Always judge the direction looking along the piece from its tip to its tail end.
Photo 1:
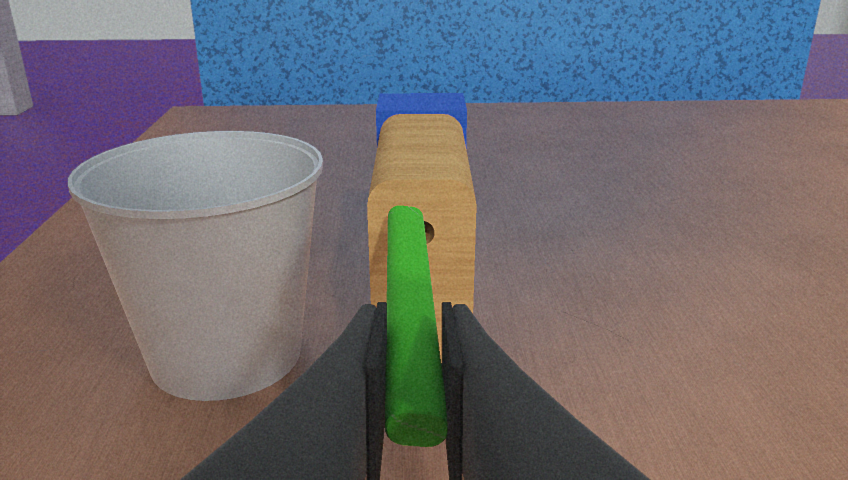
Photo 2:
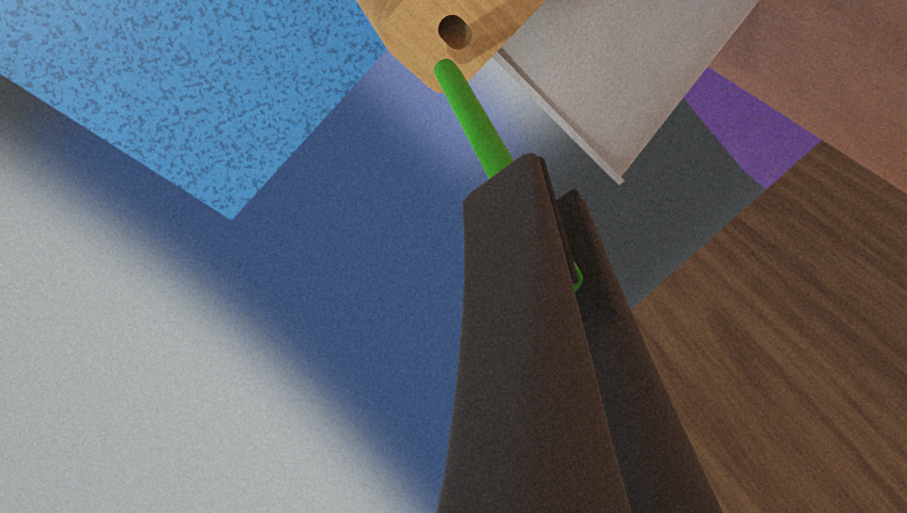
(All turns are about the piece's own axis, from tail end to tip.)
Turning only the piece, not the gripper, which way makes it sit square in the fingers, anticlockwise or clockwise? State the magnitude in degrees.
8 deg clockwise
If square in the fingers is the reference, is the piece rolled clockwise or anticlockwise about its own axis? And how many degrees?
8 deg anticlockwise
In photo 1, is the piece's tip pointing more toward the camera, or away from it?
away
